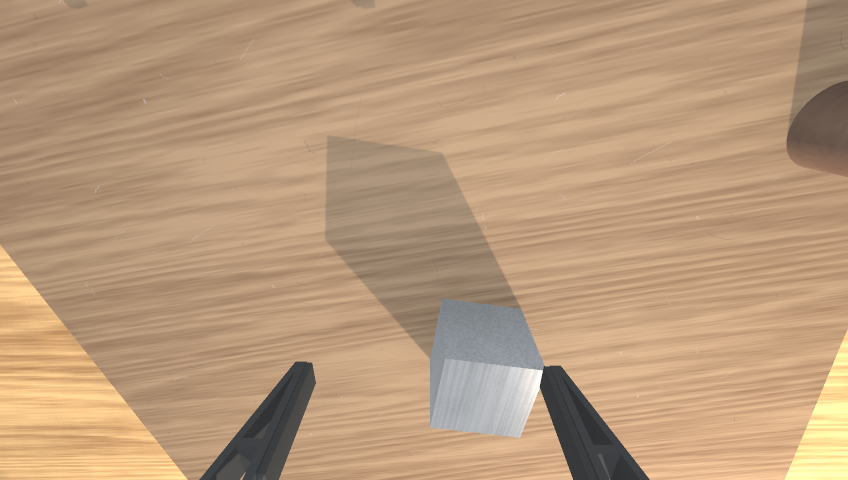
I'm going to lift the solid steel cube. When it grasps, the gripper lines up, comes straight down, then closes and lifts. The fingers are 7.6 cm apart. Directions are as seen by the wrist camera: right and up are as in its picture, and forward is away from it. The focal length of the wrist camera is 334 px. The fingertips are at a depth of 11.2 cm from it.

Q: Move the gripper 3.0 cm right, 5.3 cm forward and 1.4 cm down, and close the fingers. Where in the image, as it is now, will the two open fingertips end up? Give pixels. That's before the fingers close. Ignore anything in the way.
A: [410, 359] and [564, 361]

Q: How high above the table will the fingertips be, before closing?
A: 1.4 cm

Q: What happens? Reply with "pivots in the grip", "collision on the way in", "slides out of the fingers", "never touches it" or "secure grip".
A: secure grip
